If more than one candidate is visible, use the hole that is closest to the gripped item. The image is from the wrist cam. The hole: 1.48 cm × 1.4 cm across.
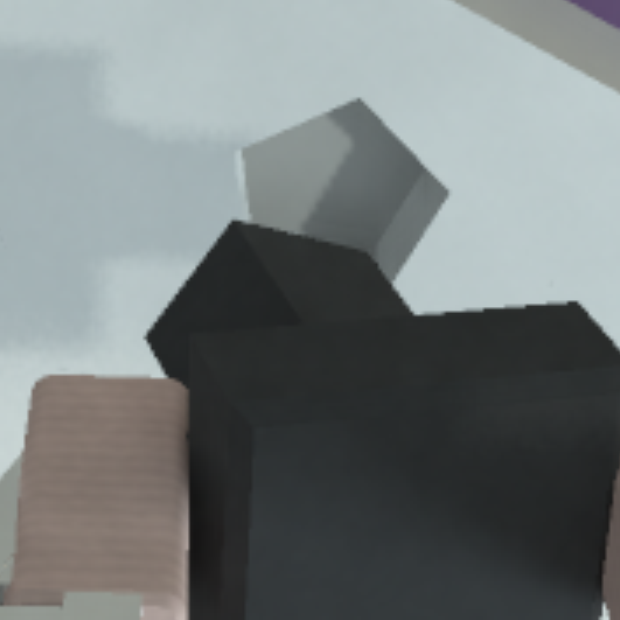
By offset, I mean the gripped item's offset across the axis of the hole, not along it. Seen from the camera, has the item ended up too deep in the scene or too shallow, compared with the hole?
Too shallow

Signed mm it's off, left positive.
4.7 mm

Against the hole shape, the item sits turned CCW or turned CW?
CCW

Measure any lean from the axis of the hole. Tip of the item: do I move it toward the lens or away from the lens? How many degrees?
Away from the lens, 2°

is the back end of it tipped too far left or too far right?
right

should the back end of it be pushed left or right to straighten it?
left

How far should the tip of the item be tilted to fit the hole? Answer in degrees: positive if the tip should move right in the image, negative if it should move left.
+16°
